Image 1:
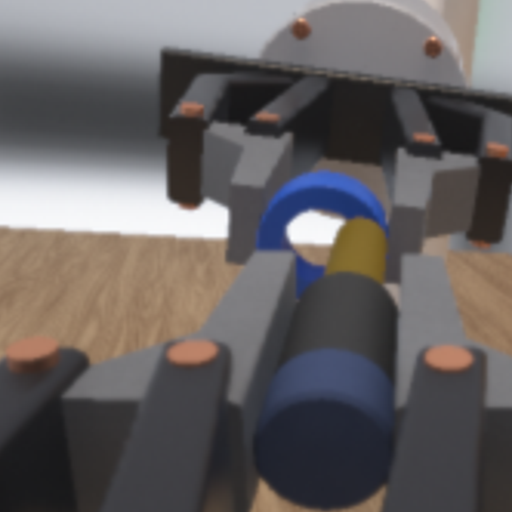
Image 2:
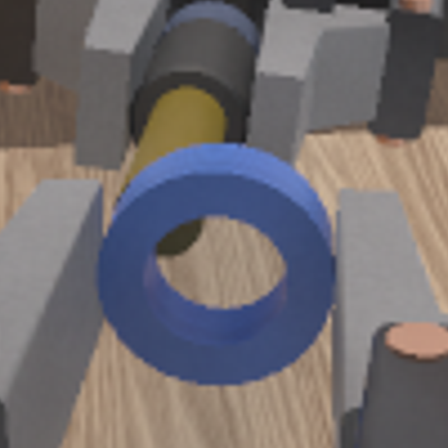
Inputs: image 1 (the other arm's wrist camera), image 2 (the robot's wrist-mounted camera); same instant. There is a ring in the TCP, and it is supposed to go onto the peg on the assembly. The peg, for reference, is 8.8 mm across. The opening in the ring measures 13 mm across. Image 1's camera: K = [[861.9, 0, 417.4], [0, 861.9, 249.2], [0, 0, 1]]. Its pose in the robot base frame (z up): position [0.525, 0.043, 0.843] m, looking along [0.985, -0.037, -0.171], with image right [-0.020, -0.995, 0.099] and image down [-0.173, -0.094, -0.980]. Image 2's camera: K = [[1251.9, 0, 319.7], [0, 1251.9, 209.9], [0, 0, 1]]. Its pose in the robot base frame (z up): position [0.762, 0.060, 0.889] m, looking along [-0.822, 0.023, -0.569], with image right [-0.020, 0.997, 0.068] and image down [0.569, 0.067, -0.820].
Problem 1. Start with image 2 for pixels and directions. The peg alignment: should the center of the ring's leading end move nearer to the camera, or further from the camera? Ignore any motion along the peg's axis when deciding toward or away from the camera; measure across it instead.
nearer

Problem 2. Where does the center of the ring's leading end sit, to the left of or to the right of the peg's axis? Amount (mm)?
right, 6.6 mm
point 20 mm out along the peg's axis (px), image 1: (367, 203)
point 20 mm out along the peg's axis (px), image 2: (128, 314)
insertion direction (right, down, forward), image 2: [0.01, -0.39, 0.92]
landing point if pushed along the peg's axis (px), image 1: (320, 251)
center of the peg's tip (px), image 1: (360, 243)
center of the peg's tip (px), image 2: (159, 217)
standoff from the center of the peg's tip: 1.6 mm
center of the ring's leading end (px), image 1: (321, 247)

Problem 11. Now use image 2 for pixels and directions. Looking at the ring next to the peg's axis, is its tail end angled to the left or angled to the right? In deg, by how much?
0°
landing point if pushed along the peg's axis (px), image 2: (223, 240)
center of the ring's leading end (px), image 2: (222, 247)
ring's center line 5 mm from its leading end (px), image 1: (324, 236)
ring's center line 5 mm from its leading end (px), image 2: (218, 270)

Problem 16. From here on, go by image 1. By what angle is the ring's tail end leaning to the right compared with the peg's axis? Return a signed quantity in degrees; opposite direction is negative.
0
